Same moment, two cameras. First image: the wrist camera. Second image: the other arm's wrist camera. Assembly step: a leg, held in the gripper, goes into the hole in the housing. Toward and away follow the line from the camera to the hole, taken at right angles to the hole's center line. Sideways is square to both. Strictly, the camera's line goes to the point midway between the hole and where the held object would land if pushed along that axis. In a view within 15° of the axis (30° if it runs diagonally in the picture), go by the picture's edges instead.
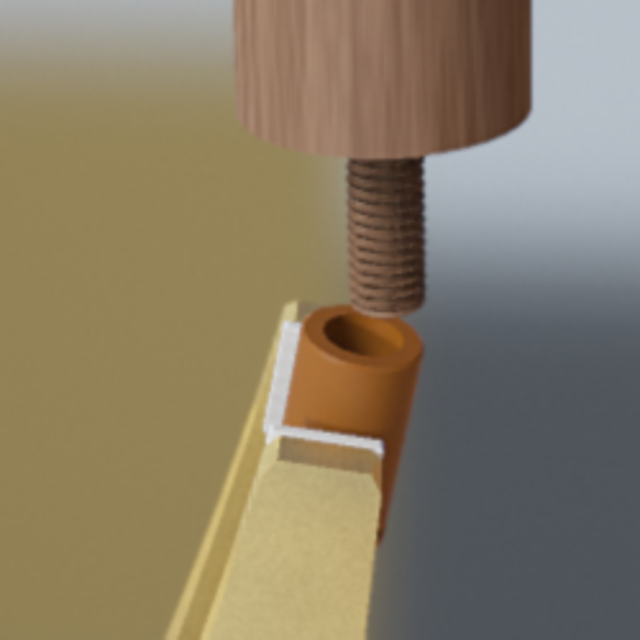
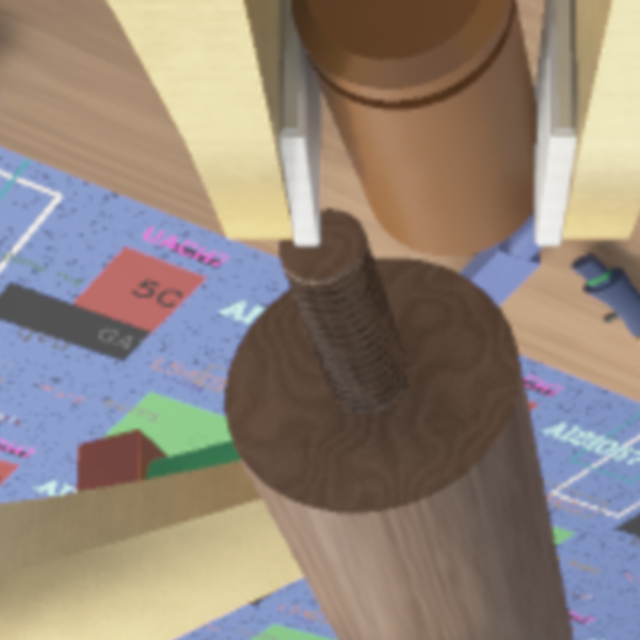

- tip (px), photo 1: (388, 301)
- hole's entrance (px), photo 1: (363, 334)
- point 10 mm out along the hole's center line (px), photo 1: (379, 254)
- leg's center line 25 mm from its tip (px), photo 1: (383, 66)
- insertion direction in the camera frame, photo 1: [-0.19, 0.95, 0.26]
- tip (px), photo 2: (321, 243)
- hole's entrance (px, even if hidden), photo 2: (456, 173)
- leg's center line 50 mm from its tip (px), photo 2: (421, 524)
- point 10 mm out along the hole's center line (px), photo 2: (473, 231)
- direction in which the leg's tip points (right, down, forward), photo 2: [-0.17, -0.41, -0.90]
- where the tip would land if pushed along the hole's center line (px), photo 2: (289, 179)
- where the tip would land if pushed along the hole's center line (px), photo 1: (367, 399)

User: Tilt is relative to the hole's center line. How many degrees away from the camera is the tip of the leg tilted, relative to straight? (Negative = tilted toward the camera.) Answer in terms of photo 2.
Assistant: 11.1°

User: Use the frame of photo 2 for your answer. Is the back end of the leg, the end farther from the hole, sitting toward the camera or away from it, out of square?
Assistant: Toward the camera

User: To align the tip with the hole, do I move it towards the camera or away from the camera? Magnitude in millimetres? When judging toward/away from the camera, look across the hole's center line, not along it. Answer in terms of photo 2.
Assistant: towards, 5 mm

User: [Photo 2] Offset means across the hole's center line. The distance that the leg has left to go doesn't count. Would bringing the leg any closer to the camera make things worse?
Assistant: No

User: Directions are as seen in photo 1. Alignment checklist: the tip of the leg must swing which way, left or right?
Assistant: left
